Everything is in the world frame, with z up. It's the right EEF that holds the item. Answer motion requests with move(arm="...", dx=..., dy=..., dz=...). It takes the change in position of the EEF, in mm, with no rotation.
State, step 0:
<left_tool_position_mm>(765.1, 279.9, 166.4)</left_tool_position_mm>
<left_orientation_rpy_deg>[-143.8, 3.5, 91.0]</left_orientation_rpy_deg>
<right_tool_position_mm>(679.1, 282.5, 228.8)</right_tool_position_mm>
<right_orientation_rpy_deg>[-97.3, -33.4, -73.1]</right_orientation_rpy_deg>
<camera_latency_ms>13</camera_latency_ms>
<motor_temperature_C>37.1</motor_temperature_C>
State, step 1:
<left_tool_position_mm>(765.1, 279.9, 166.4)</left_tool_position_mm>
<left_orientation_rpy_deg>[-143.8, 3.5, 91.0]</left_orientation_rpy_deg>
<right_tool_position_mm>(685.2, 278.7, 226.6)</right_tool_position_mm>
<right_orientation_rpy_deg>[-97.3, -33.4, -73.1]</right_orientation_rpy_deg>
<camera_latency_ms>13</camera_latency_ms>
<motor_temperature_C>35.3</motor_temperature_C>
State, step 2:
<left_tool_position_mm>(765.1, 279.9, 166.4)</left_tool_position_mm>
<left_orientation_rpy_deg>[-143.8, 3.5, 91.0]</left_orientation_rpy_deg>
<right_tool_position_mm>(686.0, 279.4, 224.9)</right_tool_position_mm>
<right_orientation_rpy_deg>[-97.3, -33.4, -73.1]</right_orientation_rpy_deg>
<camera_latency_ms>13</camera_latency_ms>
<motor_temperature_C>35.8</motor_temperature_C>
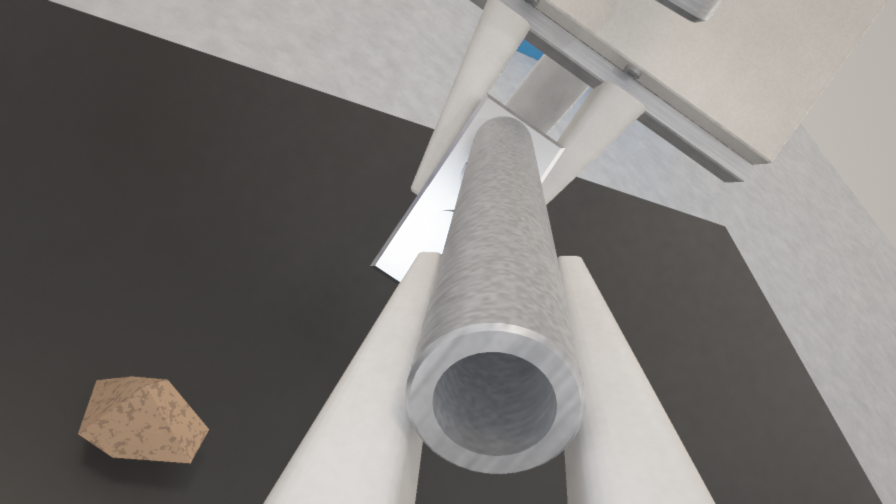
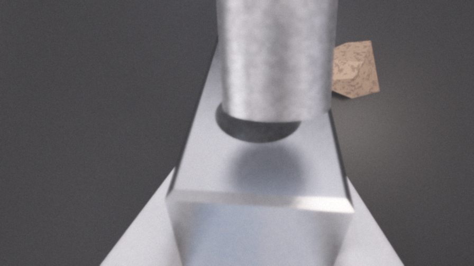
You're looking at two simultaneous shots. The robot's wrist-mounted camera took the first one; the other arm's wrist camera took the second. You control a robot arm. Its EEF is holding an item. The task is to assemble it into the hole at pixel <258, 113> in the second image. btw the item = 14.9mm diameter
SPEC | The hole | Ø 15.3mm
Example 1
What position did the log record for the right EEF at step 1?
(685.2, 278.7, 226.6)
